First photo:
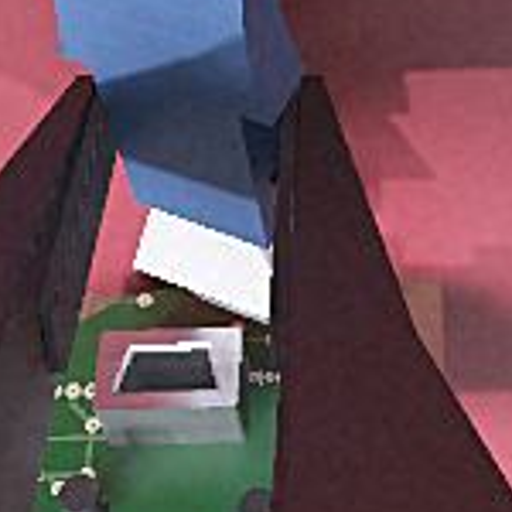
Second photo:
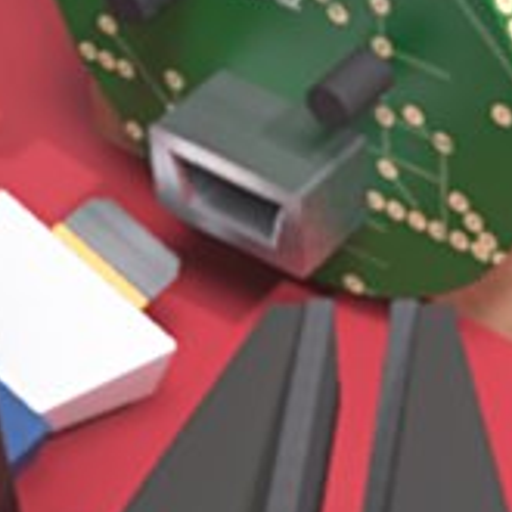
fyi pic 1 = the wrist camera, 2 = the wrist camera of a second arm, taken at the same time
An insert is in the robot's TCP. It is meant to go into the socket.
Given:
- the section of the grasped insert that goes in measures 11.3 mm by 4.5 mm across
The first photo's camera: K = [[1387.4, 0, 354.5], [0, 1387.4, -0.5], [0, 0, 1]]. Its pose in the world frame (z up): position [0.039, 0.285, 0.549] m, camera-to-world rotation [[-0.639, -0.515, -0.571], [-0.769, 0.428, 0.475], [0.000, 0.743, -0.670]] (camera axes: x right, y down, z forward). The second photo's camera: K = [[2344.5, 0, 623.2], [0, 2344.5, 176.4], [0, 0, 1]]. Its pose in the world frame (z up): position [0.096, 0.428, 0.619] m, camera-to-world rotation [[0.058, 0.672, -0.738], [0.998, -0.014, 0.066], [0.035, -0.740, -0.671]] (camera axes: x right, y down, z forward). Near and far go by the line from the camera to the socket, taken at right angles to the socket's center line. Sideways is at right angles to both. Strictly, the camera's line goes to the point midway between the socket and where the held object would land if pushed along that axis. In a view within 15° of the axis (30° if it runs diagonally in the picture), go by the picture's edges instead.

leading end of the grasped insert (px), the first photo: (241,300)
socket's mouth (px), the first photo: (167,368)
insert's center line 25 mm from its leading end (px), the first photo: (213,189)
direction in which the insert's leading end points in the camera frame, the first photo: [0.07, 0.67, 0.74]
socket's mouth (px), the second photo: (227,201)
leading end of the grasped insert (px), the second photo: (140,238)
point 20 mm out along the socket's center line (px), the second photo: (83,327)
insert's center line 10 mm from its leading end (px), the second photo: (70,298)
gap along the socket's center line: 2.9 mm
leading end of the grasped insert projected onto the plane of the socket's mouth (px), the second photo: (160,222)
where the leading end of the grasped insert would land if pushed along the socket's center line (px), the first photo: (244,311)
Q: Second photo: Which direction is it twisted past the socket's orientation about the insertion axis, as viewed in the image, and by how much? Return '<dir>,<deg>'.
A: clockwise,24.5
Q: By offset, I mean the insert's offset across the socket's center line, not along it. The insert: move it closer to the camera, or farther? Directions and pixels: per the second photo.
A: Closer
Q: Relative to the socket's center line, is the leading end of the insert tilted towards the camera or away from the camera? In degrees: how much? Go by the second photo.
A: 0.0 deg
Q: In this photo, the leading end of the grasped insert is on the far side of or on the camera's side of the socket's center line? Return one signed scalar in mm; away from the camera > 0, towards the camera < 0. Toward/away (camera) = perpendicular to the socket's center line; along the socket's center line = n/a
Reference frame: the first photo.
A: 4.2
